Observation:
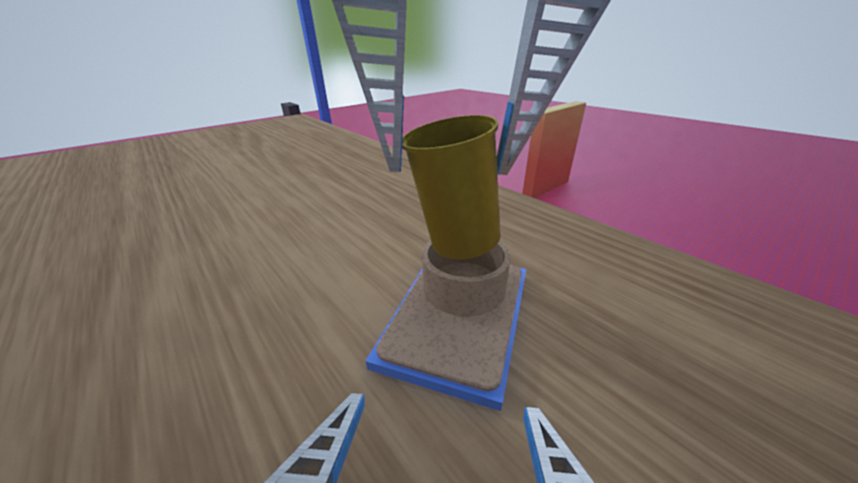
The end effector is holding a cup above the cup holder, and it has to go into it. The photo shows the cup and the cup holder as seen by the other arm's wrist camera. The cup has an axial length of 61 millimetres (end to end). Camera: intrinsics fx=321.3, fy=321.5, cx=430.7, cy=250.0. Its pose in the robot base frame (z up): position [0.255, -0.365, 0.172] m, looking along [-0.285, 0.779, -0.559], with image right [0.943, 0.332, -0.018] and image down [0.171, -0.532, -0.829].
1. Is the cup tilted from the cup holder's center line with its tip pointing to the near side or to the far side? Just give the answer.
far side
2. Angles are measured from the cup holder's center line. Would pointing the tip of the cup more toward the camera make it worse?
No
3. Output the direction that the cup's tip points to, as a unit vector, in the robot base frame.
[0.16, 0.08, -0.98]
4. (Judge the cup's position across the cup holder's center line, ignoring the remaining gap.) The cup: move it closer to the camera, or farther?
Farther
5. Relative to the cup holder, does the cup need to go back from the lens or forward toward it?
Back from the lens, 5 mm.
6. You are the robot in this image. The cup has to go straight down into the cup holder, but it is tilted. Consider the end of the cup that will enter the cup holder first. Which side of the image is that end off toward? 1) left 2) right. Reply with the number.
2
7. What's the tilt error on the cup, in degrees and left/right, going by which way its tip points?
10.1° right
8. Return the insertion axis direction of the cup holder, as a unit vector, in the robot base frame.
[0.00, 0.00, -1.00]
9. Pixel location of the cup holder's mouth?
[465, 253]
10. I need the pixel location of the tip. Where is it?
[465, 237]
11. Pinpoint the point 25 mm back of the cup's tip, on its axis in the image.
[459, 199]
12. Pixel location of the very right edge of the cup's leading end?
[500, 234]
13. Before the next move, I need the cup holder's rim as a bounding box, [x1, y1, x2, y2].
[427, 233, 504, 277]
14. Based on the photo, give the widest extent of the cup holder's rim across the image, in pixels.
77 px
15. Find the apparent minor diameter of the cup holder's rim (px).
43 px
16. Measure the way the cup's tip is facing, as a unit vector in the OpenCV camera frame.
[0.20, 0.80, 0.57]
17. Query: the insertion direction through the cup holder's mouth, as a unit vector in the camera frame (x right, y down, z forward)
[0.02, 0.83, 0.56]
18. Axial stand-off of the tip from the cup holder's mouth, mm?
14 mm
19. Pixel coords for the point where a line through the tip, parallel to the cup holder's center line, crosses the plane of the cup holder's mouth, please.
[464, 257]
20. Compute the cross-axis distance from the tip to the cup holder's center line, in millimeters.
5 mm
